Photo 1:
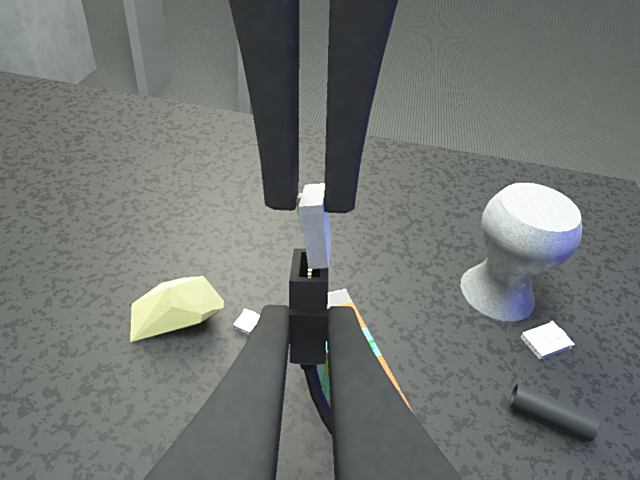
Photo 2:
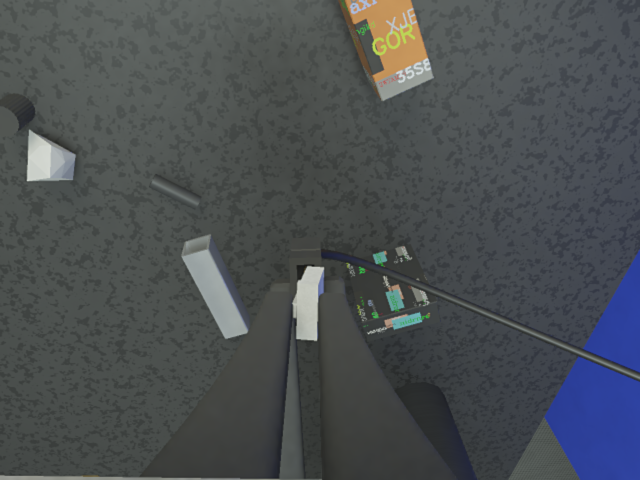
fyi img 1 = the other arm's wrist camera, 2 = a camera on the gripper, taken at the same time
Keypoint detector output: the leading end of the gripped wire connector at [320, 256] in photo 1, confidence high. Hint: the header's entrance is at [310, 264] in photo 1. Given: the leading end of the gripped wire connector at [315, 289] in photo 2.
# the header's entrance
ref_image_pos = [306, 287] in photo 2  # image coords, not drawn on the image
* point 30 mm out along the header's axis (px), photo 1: [312, 138]
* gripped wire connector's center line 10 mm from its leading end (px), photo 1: [315, 217]
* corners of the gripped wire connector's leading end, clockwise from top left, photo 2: [307, 266], [324, 267], [322, 312], [306, 310]
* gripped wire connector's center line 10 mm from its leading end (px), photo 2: [310, 303]
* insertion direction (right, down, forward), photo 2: [-0.02, -0.25, 0.97]
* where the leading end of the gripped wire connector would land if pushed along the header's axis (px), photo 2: [315, 286]
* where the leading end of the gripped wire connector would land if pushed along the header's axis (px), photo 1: [320, 264]
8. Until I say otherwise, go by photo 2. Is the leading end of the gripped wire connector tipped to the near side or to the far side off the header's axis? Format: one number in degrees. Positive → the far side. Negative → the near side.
-1
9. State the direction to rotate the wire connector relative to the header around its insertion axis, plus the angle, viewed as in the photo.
counterclockwise, 3°
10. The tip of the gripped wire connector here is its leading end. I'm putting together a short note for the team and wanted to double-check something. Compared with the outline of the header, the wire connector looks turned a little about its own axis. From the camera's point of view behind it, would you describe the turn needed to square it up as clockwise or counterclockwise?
Counterclockwise
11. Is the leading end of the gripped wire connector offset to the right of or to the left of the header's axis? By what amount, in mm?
right, 2.4 mm
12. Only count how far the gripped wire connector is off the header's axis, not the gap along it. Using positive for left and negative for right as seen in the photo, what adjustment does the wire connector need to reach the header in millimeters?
+2.4 mm
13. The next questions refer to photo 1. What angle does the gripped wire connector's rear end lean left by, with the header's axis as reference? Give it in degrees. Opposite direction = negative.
+8
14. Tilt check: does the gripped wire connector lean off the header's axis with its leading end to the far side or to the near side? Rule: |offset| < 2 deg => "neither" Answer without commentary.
neither
